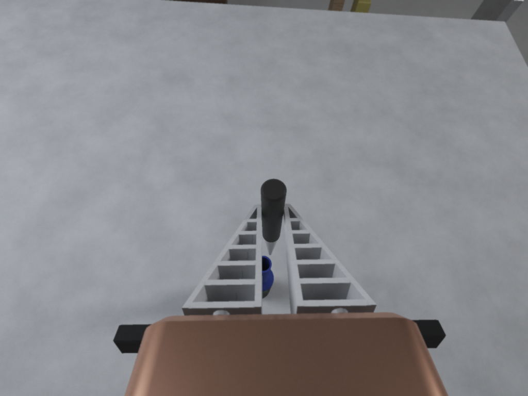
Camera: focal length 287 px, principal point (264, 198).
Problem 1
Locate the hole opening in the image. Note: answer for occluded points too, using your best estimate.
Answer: (263, 264)

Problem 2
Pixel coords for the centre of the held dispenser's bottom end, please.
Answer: (270, 254)

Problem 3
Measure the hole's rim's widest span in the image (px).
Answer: 14 px

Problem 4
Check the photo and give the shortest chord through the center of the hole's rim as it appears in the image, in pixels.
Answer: 13 px

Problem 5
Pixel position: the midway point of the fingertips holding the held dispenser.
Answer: (272, 207)

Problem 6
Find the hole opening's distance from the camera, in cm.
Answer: 24.6 cm

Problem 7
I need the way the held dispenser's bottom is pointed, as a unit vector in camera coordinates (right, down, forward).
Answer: [0.01, 0.41, 0.91]

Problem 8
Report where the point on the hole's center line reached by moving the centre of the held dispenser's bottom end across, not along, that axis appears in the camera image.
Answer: (263, 260)

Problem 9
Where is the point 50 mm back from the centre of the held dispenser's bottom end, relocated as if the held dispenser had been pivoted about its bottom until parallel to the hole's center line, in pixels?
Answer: (274, 234)

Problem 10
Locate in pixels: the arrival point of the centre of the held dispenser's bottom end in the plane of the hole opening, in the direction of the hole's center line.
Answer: (269, 258)

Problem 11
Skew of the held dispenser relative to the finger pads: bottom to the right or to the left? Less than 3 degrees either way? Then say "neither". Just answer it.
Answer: neither

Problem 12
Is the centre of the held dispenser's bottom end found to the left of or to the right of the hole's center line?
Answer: Right

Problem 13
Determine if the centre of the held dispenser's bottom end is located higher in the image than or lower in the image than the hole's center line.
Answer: Higher

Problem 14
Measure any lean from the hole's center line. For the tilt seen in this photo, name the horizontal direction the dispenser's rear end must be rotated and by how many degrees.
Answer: Right, 3°

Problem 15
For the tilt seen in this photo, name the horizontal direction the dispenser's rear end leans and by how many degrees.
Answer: Left, 3°
